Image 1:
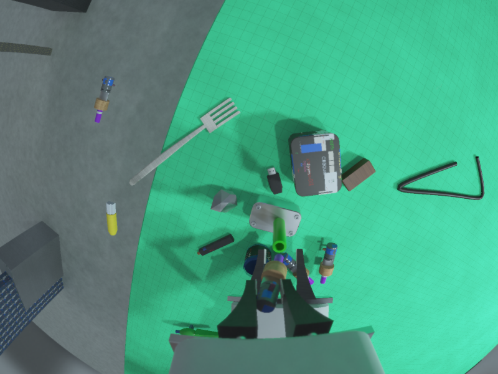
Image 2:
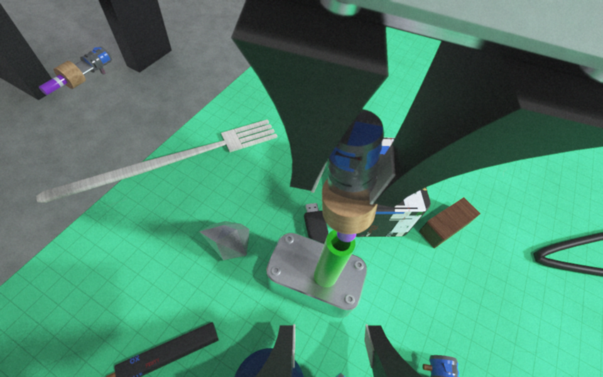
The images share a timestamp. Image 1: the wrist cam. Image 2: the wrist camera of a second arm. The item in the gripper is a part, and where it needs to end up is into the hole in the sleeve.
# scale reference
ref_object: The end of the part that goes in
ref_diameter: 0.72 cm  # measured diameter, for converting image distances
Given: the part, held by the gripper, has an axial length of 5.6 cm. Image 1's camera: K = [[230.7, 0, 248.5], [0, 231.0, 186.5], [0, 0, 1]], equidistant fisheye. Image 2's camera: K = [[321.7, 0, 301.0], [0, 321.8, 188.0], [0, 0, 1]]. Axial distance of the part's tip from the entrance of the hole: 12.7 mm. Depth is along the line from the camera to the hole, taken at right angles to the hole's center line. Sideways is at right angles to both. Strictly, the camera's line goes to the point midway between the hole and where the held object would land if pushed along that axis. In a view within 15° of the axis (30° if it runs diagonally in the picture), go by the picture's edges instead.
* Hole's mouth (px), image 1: x=279, y=246
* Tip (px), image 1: x=279, y=257
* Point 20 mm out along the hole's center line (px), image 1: x=279, y=260
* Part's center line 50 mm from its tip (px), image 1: x=266, y=299
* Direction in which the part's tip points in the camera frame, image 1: [0.27, -0.29, 0.92]
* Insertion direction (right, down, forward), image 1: [0.11, -0.31, 0.94]
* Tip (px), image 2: x=346, y=233
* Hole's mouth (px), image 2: x=340, y=242
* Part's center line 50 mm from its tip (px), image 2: x=354, y=143
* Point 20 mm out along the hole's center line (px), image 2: x=351, y=219
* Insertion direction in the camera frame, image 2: [-0.08, 0.54, 0.84]
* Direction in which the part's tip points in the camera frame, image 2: [0.07, 0.56, 0.82]
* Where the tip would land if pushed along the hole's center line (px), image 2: x=340, y=246
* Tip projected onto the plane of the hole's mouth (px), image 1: x=279, y=248
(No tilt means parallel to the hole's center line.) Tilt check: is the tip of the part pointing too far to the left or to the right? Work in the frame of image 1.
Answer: right
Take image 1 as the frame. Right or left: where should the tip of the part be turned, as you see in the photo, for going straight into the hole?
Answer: left
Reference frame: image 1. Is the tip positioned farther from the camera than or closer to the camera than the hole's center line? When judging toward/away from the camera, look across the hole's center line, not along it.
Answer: Farther
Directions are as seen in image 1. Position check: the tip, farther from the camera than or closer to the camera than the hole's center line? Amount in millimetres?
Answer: Farther, 2.1 mm
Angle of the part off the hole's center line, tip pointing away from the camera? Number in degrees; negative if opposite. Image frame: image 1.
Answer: 1.2
